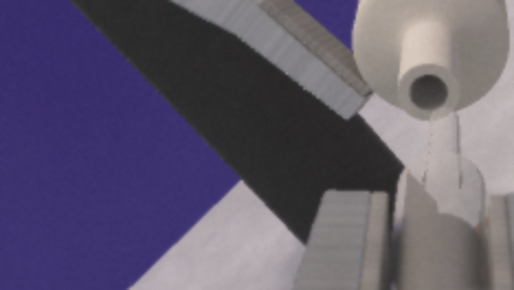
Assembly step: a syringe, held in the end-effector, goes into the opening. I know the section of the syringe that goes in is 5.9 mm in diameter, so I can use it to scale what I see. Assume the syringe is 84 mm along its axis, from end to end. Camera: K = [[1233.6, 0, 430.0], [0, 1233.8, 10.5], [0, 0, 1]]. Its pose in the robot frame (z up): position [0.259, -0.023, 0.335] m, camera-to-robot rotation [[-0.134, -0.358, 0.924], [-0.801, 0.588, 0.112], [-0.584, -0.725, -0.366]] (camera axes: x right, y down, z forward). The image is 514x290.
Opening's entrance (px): (428, 92)
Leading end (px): (444, 120)
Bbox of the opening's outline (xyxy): [409, 74, 448, 110]
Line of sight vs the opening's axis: 23°
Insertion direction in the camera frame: [0.02, -0.33, 0.94]
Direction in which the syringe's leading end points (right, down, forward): [0.03, -0.34, 0.94]
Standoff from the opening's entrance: 18.6 mm
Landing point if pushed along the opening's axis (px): (445, 77)
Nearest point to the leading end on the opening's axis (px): (426, 137)
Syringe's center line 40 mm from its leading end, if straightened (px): (442, 246)

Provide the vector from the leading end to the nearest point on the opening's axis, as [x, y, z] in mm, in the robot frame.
[0.4, 4.2, -0.7]

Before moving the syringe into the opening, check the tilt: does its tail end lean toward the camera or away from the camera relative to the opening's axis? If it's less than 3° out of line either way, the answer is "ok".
ok

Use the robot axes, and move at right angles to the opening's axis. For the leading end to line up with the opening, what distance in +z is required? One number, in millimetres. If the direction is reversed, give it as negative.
-0.7

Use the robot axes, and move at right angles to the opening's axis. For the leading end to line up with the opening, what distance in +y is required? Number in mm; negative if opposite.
4.2

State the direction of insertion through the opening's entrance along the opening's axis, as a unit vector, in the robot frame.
[0.99, -0.10, -0.12]

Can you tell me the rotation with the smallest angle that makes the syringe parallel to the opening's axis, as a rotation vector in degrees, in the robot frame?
[0, 0, 1]

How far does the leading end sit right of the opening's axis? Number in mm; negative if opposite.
2.9

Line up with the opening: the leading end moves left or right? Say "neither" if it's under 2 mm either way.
Left

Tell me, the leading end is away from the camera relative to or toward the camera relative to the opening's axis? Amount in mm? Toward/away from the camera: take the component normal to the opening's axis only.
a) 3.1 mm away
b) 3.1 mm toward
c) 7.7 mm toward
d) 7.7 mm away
b

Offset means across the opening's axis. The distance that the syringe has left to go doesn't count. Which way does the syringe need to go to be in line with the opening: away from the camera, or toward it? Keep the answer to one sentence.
It needs to go away from the camera.
